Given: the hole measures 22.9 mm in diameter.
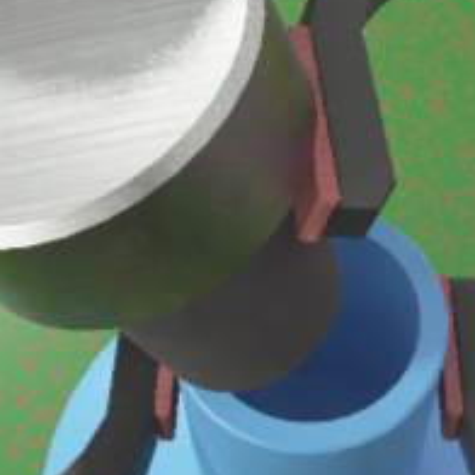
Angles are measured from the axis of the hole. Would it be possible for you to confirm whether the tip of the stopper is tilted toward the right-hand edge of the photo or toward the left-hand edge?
It is tilted toward the right-hand edge.
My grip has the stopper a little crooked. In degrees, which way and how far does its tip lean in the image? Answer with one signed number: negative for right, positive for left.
-17°
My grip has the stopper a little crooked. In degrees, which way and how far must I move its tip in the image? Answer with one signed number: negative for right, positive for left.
17°
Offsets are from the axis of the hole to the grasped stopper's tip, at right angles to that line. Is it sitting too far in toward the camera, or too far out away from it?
Too far out away from it
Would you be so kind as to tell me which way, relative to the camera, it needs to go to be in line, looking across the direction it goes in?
Toward the camera
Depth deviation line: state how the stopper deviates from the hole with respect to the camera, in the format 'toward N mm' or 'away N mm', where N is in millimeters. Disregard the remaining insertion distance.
away 0.7 mm
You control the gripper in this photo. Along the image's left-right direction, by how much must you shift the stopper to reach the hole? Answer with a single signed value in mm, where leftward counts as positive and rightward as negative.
-6.5 mm
